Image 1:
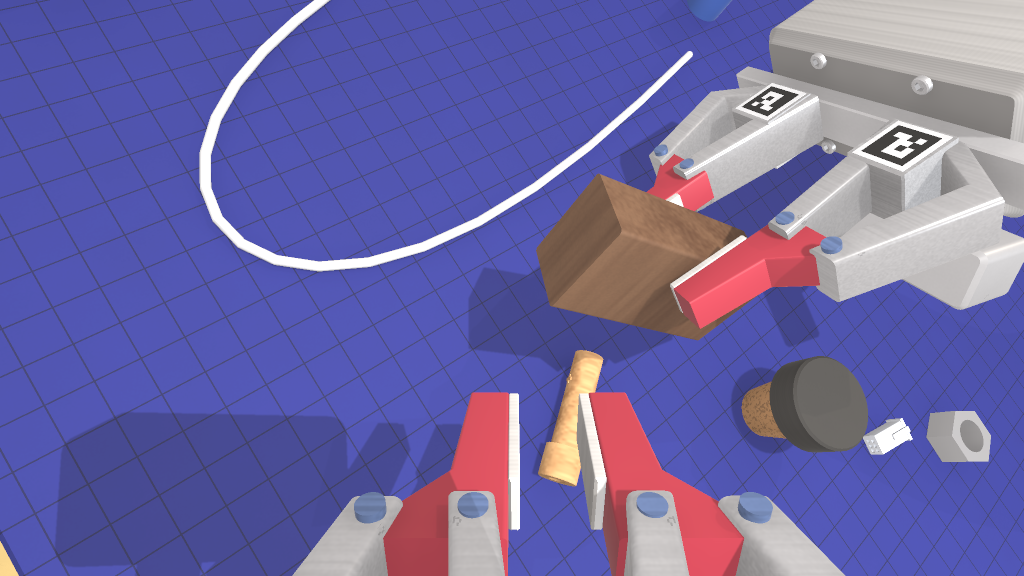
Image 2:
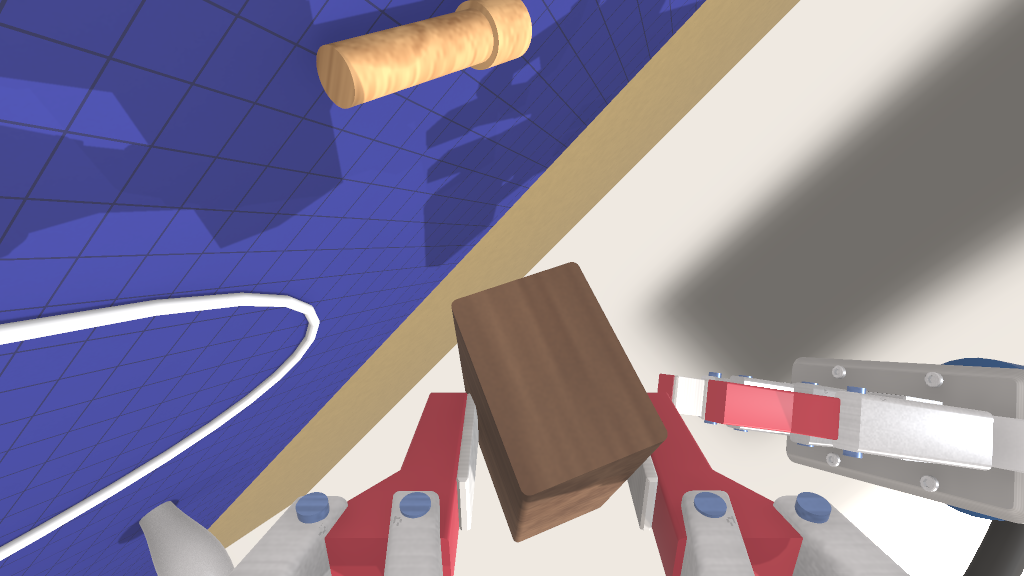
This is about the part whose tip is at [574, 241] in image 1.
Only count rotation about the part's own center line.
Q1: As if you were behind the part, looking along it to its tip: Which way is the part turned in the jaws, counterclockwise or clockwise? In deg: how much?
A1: counterclockwise, 21°
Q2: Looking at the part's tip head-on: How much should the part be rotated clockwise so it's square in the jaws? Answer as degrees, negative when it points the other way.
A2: -21
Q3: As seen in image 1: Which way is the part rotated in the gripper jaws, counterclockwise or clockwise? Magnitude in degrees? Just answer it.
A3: clockwise, 21°
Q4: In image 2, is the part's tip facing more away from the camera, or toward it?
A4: away
